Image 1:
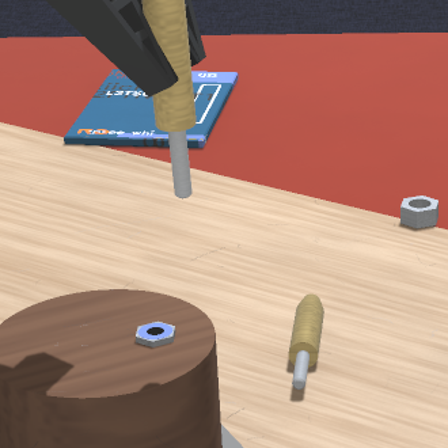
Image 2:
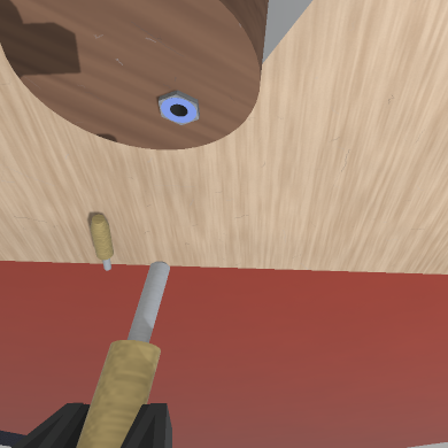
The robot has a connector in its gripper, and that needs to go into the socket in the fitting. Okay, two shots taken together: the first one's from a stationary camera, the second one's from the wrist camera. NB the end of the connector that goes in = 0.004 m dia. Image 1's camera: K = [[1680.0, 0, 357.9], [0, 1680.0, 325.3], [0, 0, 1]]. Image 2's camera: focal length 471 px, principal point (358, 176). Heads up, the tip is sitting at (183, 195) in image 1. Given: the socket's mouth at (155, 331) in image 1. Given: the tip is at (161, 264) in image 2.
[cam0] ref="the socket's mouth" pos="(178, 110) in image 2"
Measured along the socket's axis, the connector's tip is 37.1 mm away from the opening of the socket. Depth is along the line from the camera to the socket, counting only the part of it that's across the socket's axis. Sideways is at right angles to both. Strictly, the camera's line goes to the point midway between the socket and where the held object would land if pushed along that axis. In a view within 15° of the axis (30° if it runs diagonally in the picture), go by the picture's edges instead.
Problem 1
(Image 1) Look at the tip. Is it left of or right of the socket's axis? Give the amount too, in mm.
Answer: Right, 9 mm
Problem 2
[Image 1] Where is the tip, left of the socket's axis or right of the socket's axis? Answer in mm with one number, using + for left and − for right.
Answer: -9
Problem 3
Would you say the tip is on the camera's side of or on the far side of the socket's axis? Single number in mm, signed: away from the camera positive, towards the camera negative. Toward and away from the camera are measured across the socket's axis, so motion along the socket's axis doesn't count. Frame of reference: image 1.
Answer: -5
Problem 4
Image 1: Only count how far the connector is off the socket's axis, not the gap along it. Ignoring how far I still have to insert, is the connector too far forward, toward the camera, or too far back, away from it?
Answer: It's too far forward.
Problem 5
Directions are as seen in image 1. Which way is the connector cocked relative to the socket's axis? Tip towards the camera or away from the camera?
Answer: Away
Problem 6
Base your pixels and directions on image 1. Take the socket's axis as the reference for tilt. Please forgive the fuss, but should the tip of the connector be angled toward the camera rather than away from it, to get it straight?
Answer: Yes
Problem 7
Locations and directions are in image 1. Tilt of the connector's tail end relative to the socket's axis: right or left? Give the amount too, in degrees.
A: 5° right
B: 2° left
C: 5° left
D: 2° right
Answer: B
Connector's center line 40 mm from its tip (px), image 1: (166, 29)
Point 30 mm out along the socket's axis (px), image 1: (146, 217)
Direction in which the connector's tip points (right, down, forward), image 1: [0.04, 0.85, 0.52]
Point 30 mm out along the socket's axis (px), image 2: (153, 209)
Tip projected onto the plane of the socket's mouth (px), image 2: (189, 139)
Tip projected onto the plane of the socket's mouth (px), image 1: (193, 338)
